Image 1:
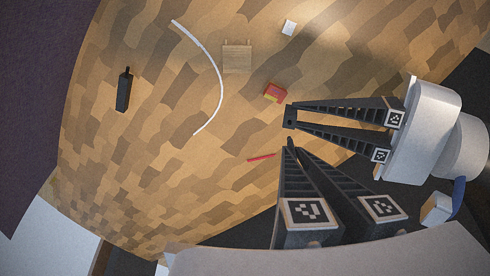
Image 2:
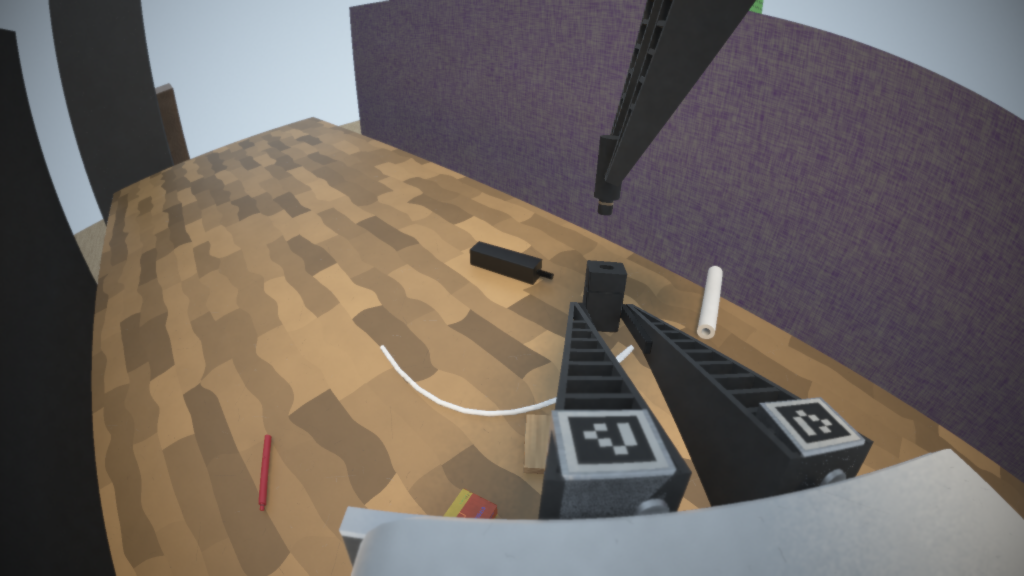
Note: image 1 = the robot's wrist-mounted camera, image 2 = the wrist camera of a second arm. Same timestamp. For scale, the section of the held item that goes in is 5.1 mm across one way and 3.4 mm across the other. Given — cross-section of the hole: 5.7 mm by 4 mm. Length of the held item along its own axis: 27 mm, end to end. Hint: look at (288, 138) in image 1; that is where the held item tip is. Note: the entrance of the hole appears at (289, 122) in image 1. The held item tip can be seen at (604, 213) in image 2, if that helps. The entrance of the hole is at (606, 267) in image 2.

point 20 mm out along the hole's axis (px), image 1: (288, 134)
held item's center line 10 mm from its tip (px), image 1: (290, 145)
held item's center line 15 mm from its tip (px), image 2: (609, 173)
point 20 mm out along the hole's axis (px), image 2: (613, 213)
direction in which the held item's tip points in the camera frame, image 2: [-0.01, 0.81, 0.59]
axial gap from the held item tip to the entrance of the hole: 20.2 mm
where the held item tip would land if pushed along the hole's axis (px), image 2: (598, 267)
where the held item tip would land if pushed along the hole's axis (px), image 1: (290, 125)

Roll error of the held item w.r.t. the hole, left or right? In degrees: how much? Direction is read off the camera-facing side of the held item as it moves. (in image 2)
Unclear from this view: probably between 20° left and 11° right. A closer look or another angle would help.

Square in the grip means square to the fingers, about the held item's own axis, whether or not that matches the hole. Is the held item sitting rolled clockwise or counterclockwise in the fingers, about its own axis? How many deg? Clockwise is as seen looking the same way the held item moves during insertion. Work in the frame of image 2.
Can't tell exactly from this view: somewhere between 18° clockwise and 14° counterclockwise. I'd look again from closer, or from another side.

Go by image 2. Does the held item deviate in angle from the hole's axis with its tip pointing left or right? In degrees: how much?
2° left

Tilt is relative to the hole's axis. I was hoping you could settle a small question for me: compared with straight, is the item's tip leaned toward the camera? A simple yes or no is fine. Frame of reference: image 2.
No

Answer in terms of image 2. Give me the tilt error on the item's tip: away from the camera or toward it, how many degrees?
Away from the camera, 12°

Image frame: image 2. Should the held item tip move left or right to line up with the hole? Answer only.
right

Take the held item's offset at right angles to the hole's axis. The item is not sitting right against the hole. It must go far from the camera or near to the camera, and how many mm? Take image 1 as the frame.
Near to the camera, by 3.3 mm.
